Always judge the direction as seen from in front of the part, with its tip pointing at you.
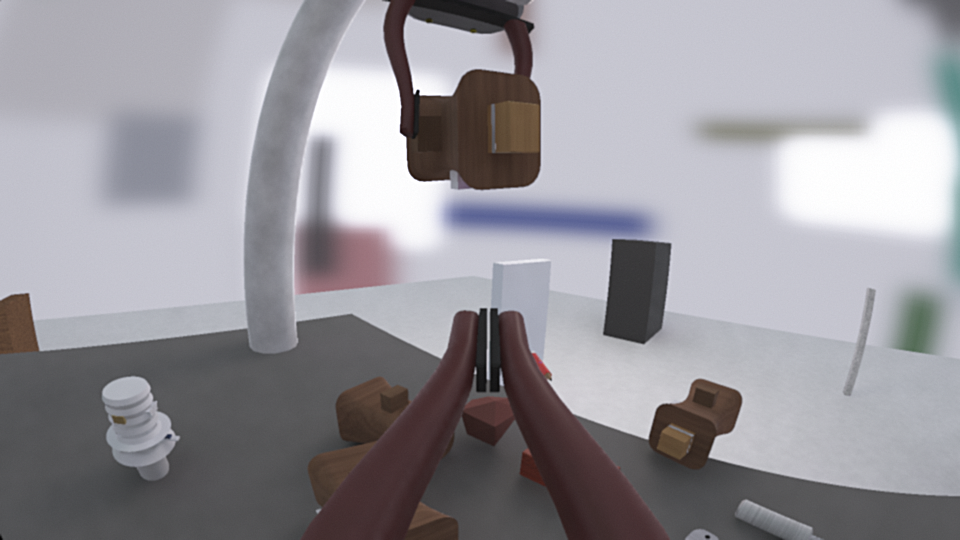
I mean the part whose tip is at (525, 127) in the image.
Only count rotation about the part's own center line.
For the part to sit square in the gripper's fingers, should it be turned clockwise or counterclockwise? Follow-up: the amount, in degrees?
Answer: Clockwise, 9°
